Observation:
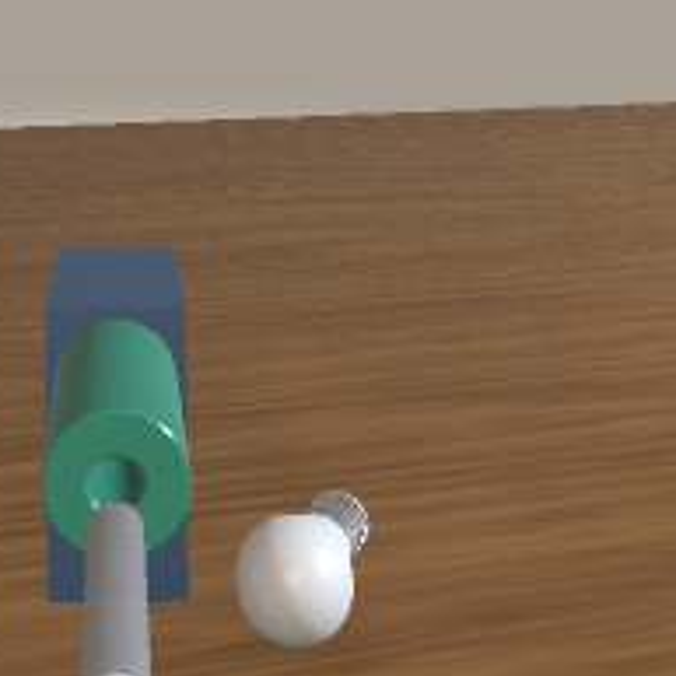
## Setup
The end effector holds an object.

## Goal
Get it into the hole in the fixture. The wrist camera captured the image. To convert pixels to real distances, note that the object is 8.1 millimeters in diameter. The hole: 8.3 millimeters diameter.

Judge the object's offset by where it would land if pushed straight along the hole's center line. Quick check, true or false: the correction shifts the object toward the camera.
True
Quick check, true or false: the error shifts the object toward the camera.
False
